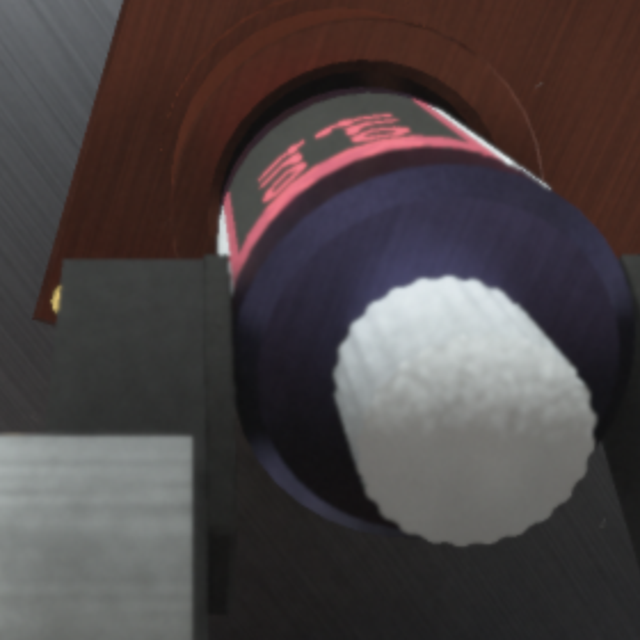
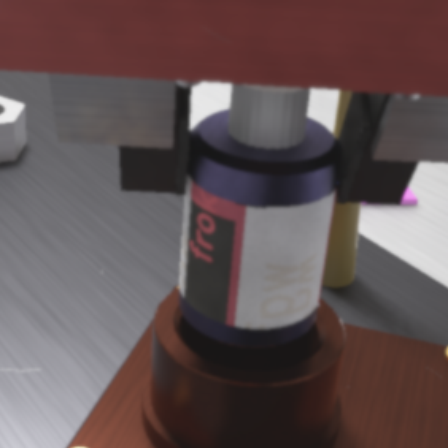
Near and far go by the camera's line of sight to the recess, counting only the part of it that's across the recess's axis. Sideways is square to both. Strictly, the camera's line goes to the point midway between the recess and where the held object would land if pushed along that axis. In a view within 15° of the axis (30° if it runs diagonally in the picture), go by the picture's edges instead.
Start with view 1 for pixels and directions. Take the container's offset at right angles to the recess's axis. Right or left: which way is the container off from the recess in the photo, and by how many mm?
Left, 1.0 mm
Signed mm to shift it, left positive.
-1.0 mm
